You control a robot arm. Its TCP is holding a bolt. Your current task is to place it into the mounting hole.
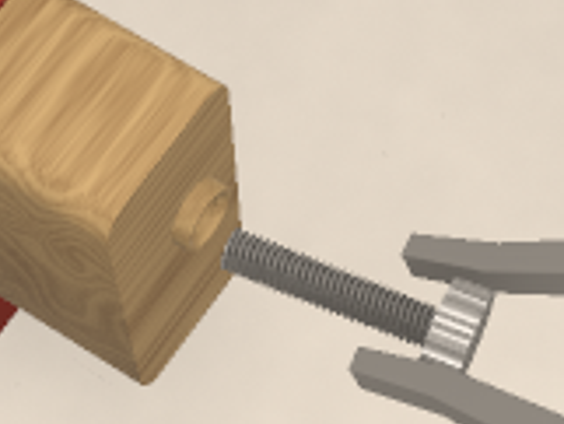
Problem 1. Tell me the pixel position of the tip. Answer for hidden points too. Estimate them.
(229, 248)
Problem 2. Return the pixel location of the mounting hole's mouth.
(210, 220)
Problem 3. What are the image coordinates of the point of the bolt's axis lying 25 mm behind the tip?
(318, 283)
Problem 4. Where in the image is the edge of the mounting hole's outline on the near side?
(203, 216)
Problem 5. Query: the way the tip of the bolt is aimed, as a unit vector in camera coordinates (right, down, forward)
[-0.91, -0.38, 0.16]
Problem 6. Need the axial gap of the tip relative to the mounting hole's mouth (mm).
9.2
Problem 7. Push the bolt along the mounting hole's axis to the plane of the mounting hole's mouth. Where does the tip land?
(200, 230)
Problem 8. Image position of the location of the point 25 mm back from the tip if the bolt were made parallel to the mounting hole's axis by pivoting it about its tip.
(309, 297)
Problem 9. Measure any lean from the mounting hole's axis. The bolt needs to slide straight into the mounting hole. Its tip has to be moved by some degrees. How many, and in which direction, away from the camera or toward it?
4 degrees, away from the camera.
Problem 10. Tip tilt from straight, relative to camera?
4° toward the camera.
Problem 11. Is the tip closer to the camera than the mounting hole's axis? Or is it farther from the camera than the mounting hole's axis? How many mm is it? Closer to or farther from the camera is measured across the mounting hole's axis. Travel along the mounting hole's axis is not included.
Hard to tell from this view: somewhere between 8.0 mm closer and 5.0 mm farther. I'd look again from closer, or from another side.
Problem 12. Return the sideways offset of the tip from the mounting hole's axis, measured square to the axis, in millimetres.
4.6
